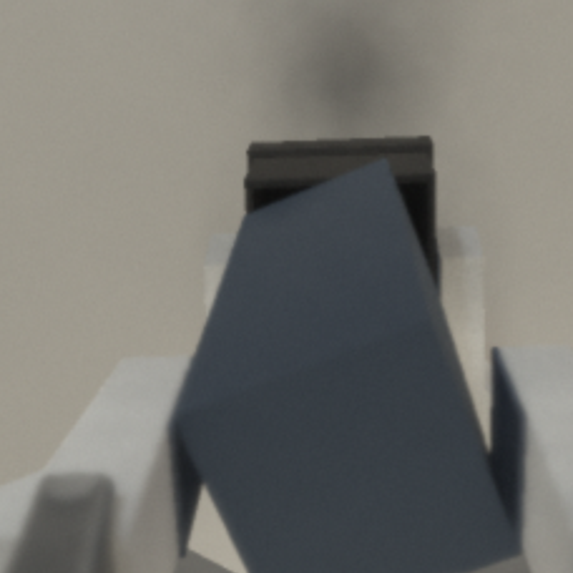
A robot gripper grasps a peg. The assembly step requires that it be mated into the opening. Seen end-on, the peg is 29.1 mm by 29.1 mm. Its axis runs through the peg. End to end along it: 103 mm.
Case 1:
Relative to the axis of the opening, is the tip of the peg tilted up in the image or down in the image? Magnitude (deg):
0°
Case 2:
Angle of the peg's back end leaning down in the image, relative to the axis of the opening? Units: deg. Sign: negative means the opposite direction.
0
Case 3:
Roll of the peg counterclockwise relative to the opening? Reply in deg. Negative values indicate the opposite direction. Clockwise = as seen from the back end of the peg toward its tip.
+20
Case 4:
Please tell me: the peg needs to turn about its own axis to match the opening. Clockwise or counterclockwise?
clockwise
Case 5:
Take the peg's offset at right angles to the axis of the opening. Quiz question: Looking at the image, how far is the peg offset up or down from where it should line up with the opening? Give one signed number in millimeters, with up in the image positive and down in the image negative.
+3 mm
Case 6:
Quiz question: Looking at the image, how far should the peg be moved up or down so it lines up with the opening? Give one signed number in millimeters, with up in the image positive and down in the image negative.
-3 mm
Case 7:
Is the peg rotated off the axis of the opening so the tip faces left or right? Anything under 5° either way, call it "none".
none
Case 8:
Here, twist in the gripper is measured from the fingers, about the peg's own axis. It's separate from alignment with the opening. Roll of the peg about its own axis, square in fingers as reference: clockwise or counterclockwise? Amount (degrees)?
20° counterclockwise
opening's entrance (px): [342, 270]
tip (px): [342, 256]
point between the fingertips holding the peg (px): [345, 410]
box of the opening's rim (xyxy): [252, 182, 427, 353]
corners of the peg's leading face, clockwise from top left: [243, 215], [386, 157], [439, 296], [301, 349]
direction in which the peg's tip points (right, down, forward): [0.04, -0.35, 0.93]
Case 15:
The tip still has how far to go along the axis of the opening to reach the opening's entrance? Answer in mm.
Can't tell exactly when looking along the axis: probably 0 to 19 mm. A side view would help.
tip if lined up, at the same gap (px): [342, 270]
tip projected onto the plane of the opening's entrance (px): [342, 256]
